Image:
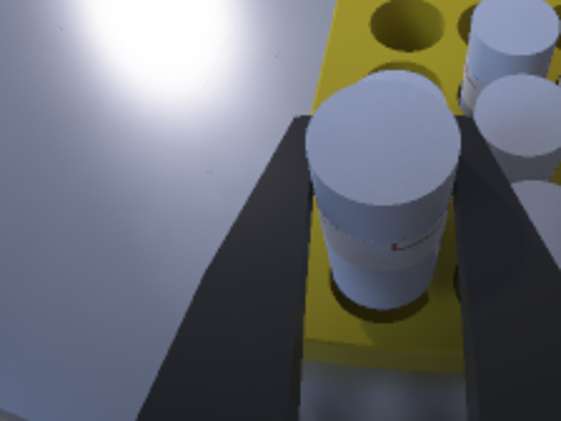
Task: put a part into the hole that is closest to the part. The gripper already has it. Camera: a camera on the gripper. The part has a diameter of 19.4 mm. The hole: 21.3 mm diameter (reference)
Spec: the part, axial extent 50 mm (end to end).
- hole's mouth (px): (382, 276)
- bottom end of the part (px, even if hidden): (383, 265)
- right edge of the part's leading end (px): (428, 265)
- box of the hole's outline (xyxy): [328, 231, 436, 323]
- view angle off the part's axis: 19.2 degrees
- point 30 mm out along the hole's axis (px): (382, 220)
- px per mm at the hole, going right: 5.1
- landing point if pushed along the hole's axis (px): (383, 272)

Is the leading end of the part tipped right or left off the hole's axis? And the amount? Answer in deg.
0.0 degrees

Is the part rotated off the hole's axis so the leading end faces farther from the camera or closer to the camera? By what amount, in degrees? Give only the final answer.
0.0 degrees

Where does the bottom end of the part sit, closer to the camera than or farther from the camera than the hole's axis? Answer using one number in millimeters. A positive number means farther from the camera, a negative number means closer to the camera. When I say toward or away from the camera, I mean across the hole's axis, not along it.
1
